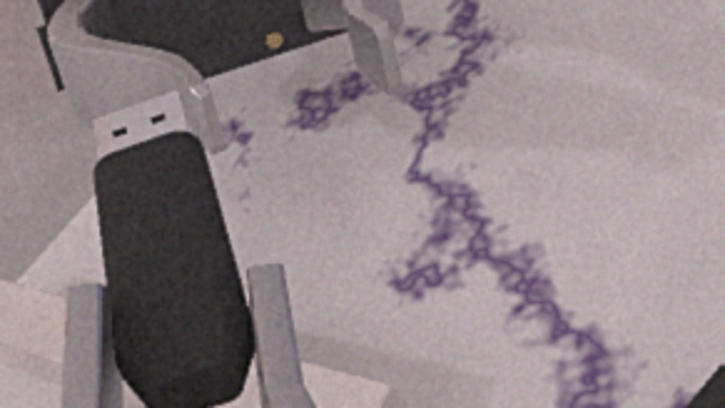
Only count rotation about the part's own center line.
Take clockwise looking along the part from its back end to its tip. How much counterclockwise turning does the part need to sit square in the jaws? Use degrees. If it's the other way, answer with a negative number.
-12
